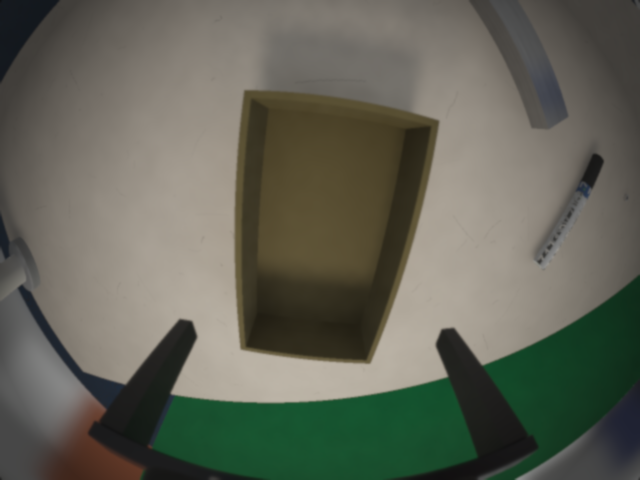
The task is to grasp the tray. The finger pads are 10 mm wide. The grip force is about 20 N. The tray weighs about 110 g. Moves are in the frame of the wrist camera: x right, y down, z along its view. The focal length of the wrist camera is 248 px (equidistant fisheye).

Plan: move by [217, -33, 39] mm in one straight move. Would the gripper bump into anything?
No
